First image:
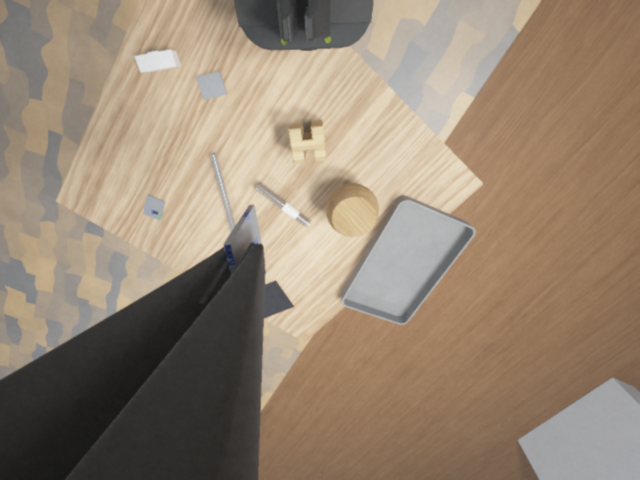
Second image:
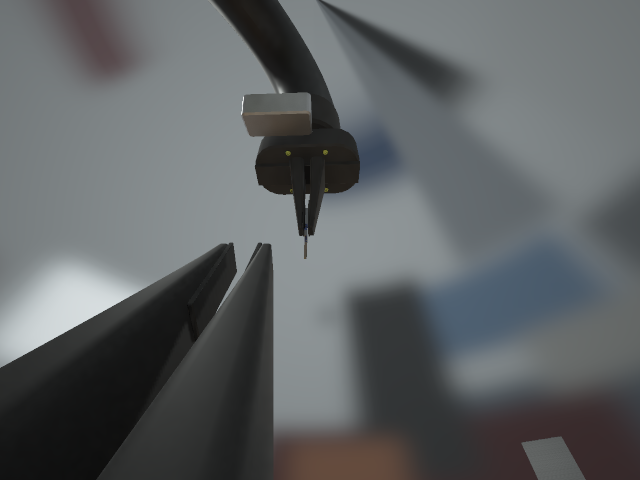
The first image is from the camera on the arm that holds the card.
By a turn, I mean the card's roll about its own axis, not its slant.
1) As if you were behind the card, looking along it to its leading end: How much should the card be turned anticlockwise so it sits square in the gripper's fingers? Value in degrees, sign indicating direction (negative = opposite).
-4.7
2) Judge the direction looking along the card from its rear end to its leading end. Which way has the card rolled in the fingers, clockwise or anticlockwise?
Anticlockwise
